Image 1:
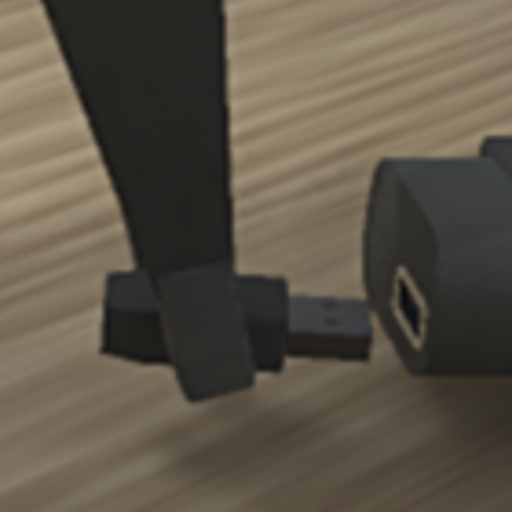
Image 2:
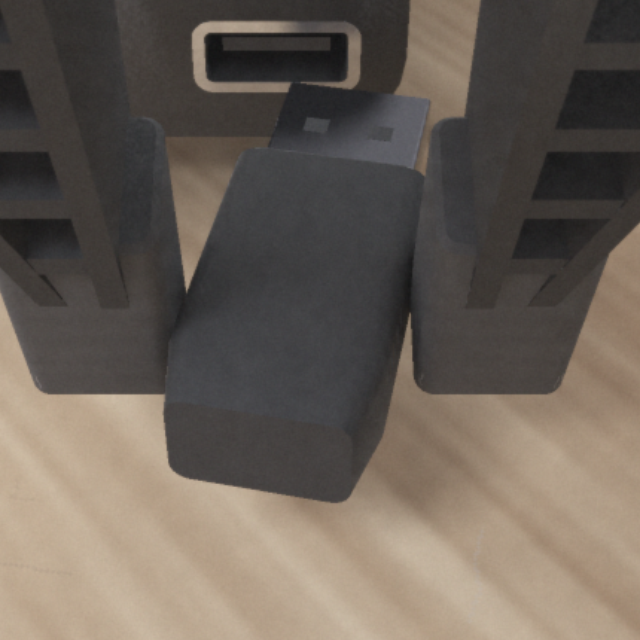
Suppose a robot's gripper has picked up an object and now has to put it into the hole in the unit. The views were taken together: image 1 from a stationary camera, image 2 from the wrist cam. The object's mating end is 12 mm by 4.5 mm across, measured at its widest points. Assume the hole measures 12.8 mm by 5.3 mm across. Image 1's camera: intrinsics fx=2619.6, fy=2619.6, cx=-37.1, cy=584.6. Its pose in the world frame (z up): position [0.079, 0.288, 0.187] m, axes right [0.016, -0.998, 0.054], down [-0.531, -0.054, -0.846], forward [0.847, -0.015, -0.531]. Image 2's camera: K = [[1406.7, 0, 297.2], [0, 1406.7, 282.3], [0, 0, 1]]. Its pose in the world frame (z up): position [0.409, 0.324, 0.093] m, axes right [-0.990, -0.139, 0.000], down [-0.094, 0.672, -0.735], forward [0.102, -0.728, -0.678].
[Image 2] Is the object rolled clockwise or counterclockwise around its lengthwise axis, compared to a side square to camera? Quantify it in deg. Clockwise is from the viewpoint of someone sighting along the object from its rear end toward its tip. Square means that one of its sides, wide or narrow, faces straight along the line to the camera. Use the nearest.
12° counterclockwise

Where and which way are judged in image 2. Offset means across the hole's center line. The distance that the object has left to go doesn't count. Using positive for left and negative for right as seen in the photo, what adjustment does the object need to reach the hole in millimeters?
+7.2 mm

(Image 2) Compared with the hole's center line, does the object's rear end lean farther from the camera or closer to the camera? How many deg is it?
1° farther

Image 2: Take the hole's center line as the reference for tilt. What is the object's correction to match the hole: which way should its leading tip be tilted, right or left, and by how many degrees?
Left, 12 degrees

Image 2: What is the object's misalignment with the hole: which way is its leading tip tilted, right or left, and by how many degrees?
Right, 12 degrees
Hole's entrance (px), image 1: x=409, y=307
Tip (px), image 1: x=369, y=331
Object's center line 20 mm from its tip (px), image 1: x=229, y=321
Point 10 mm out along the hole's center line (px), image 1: x=343, y=308
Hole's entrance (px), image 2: x=276, y=57
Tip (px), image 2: x=359, y=110
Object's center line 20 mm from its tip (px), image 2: x=313, y=267
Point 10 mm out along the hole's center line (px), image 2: x=275, y=124
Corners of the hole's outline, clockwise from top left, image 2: x=203, y=32, x=348, y=32, x=347, y=81, x=206, y=82
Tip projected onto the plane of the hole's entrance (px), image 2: x=357, y=58
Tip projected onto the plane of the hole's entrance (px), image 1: x=422, y=330

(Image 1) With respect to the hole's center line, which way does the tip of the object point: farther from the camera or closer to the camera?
Closer
